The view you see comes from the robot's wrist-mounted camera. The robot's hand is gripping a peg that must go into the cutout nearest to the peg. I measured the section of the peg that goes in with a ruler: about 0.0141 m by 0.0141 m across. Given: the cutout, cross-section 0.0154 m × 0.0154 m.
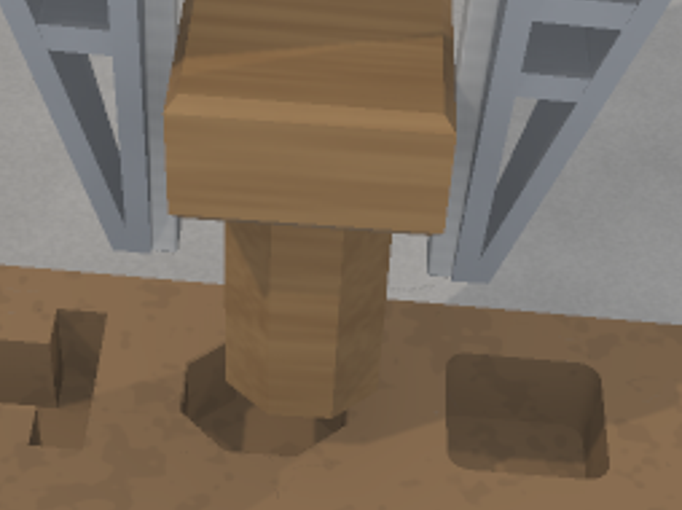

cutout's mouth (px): (265, 392)

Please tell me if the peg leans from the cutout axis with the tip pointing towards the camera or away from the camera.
towards

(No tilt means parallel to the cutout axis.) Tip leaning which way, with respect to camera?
Toward the camera.
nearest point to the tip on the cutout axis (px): (267, 360)

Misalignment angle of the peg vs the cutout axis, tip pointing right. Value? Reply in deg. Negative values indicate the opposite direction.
1

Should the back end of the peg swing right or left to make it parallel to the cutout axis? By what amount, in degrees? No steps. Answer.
1 degree right
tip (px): (303, 365)
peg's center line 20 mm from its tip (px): (310, 180)
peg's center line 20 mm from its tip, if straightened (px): (316, 188)
